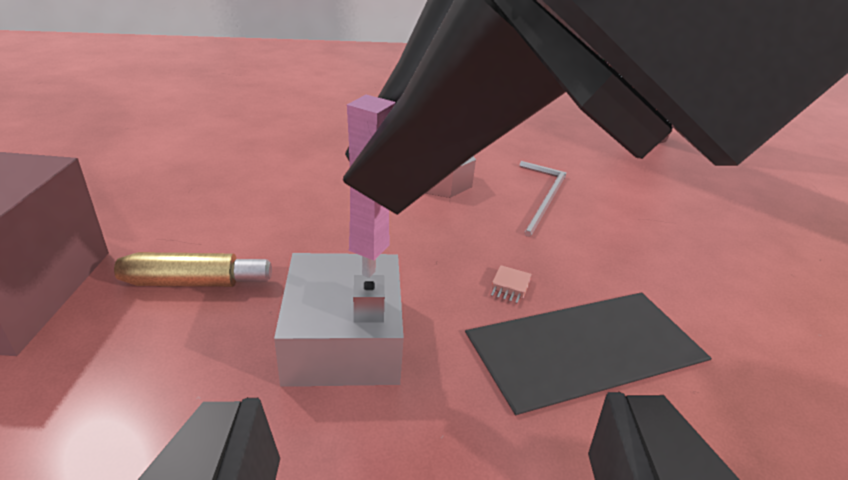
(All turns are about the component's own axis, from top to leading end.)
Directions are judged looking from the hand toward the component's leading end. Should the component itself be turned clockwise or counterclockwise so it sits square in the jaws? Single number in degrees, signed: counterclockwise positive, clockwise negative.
+32
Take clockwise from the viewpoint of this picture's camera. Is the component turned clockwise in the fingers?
Yes
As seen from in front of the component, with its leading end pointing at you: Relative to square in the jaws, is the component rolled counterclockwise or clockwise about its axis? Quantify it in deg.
32 degrees counterclockwise
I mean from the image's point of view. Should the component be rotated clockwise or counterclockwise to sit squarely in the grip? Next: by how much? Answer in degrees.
32 degrees counterclockwise
